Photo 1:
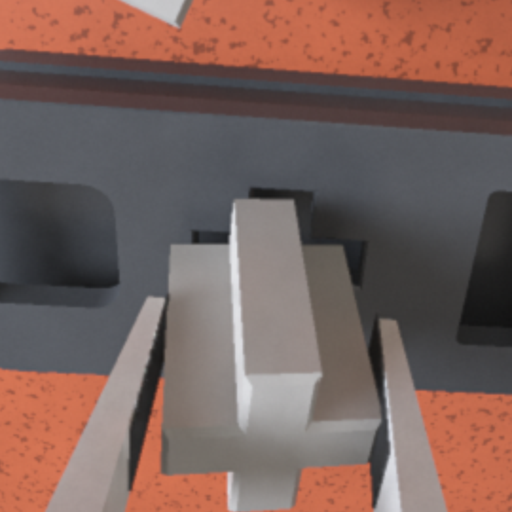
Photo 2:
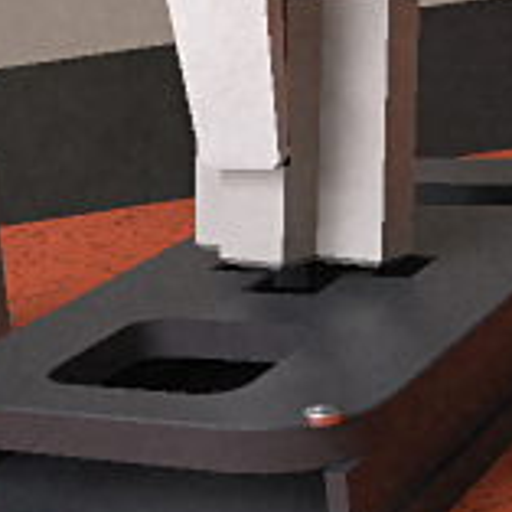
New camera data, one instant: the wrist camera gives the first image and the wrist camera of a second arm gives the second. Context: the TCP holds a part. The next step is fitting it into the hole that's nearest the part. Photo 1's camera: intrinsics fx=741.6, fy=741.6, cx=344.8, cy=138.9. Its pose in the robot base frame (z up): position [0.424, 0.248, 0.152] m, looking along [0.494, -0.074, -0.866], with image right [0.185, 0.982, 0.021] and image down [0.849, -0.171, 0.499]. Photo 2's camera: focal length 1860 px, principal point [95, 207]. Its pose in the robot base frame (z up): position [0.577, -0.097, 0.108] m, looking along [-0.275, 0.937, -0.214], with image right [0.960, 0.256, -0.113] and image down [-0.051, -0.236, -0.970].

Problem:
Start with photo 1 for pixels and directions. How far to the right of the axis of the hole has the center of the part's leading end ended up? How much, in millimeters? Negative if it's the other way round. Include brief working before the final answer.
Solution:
Leading end at [255, 262], hole at [278, 260]
Gap along the axis ≈ 2.8 mm
Pushed straight in, it lands at [257, 254]
Its miss has a component of 22.5 px to the left
Scale that way ≈ 4.57 px/mm
Offset = 22.5 / 4.57 = 4.9 mm
Answer: -4.9
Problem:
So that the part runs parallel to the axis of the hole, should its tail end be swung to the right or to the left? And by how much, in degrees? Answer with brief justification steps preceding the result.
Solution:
Leading end at [255, 262]
30 mm back along its center line: [265, 375]
If it were straight, that would be at [242, 369]
The difference has a component of 24.2 px to the right
At about 5.53 px/mm, that's 24.2 / 5.53 = 4.4 mm
Its tail end leans asin(4.4 / 30) = 8° that way, so its leading end points to the left
Answer: Left, 8°
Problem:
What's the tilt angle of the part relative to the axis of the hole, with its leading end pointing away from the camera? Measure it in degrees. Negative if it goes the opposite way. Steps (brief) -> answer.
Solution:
If it were straight, the part would be seen about 40° from end-on
It's seen about 43° from end-on
Its tail end leans 43 - 40 = 3° further from the camera, so its leading end points nearer to the camera
Answer: -3
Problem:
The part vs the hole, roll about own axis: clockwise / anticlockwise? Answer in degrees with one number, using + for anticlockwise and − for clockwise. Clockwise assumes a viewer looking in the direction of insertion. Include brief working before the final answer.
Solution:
Across its leading end, its midline runs from [176, 262] to [332, 262]
Matched to the hole, that would run from [176, 265] to [332, 259]
So it's rolled about 3° clockwise
Answer: -3
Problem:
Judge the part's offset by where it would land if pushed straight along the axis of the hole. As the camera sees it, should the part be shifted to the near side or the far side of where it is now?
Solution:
the far side
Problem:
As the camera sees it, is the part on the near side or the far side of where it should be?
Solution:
the near side
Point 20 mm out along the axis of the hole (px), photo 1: [273, 325]
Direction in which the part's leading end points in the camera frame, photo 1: [-0.16, -0.55, 0.82]
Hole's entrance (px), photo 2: [322, 263]
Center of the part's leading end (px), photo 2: [301, 254]
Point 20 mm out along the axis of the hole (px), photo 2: [312, 152]
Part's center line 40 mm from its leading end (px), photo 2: [306, 23]
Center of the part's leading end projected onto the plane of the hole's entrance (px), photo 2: [303, 270]
